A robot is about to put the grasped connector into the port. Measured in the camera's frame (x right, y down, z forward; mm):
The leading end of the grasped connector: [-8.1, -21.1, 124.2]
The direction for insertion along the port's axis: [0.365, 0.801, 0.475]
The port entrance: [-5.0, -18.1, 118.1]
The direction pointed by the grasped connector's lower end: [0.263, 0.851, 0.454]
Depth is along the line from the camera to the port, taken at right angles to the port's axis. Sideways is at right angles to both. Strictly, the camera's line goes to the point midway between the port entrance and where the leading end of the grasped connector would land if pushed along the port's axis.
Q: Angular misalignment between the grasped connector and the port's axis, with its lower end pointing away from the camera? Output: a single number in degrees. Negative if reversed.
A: -1
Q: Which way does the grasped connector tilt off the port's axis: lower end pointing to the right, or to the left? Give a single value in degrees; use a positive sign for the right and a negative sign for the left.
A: -7
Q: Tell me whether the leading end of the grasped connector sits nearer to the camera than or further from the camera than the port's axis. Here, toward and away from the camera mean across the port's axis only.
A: Further
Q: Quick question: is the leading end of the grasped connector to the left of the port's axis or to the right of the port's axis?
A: Left
